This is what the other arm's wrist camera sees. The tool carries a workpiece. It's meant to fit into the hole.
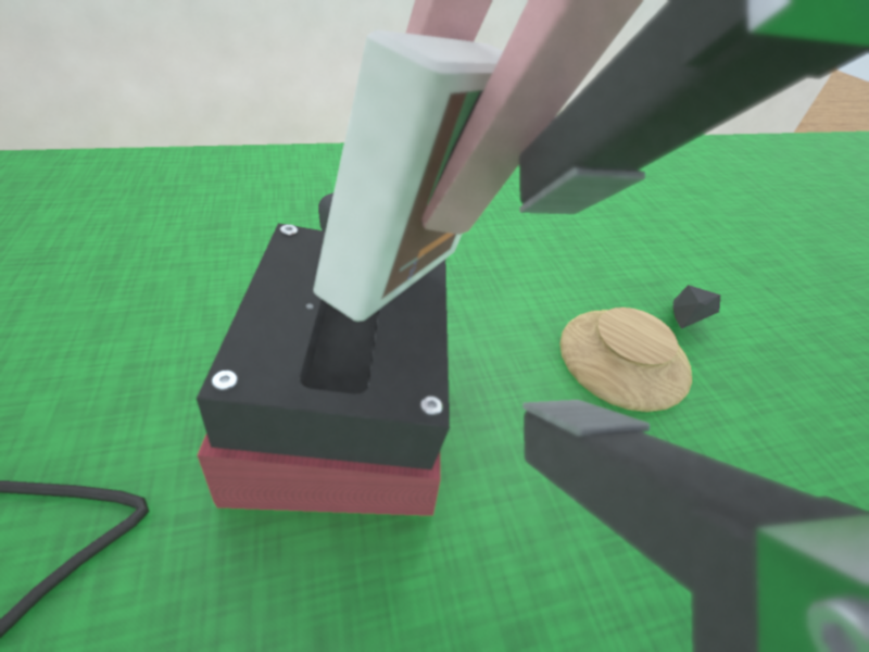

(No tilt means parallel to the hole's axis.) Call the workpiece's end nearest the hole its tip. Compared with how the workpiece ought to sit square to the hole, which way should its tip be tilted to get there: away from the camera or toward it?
Away from the camera
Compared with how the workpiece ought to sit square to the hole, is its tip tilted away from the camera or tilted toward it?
Toward it
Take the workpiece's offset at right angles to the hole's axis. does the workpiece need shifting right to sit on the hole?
no
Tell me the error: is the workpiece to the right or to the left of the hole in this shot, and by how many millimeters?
To the right, 12 millimeters
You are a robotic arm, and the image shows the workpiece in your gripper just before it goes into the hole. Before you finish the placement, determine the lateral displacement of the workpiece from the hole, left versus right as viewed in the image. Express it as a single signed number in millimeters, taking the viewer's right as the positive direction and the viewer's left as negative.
+12 mm
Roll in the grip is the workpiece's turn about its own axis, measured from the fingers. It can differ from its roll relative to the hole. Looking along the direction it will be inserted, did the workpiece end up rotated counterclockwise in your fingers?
Yes
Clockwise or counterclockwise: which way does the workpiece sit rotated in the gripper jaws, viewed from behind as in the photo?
Counterclockwise
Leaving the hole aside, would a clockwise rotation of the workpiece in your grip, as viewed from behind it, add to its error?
No
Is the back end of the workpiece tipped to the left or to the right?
right
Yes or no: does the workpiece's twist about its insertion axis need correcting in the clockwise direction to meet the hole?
No
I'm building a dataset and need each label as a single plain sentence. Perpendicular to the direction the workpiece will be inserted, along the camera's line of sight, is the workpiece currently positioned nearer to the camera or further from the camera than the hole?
It is positioned further from the camera.
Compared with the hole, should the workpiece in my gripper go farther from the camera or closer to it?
It should go closer to the camera.
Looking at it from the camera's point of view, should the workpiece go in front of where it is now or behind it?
front
